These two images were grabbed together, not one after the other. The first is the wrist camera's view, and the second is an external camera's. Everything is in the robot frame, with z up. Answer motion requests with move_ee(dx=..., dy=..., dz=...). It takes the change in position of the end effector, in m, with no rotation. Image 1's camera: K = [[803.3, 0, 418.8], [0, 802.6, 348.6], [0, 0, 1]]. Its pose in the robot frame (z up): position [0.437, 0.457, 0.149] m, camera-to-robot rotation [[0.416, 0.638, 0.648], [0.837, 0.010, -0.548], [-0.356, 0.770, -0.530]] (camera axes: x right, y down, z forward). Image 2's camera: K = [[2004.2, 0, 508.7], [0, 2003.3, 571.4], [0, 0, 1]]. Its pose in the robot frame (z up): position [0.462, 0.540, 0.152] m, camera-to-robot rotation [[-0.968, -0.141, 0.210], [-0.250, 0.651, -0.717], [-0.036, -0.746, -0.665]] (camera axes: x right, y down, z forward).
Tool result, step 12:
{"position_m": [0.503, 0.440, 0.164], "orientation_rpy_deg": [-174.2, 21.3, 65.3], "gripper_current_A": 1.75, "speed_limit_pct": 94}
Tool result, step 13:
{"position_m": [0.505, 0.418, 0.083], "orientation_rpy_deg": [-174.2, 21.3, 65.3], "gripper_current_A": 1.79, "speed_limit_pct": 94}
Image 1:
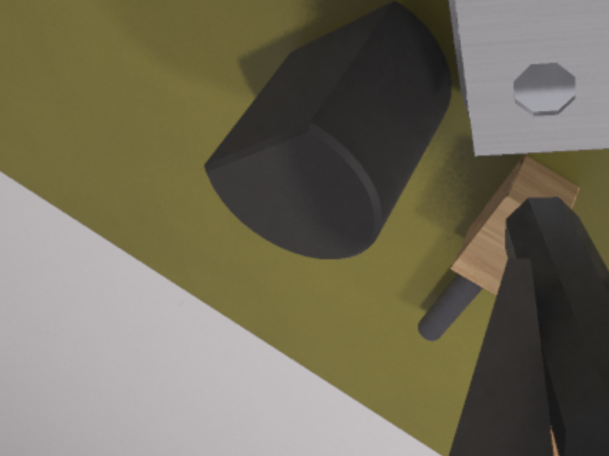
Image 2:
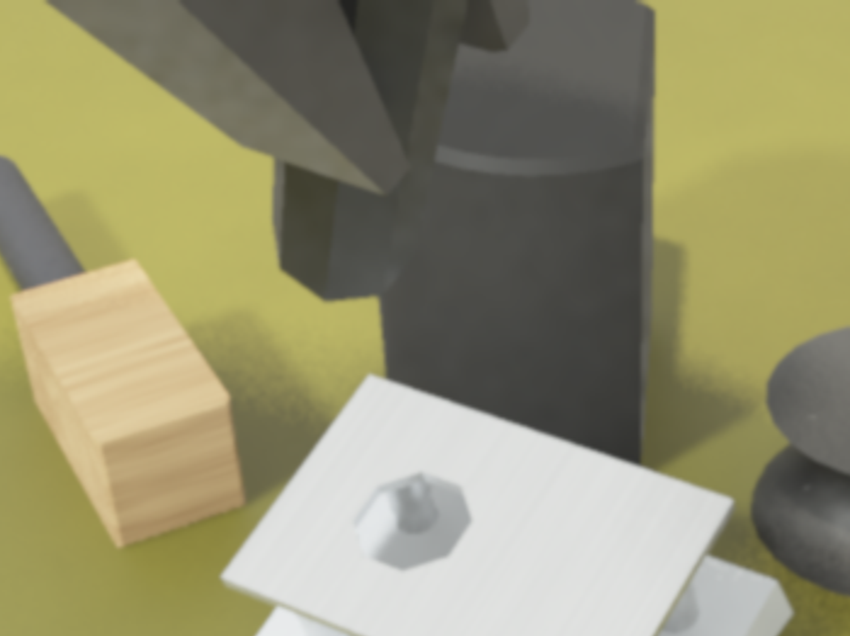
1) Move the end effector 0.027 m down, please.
move_ee(dx=0.000, dy=0.000, dz=-0.027)

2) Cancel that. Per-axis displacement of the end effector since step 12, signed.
[0.002, -0.022, -0.081]
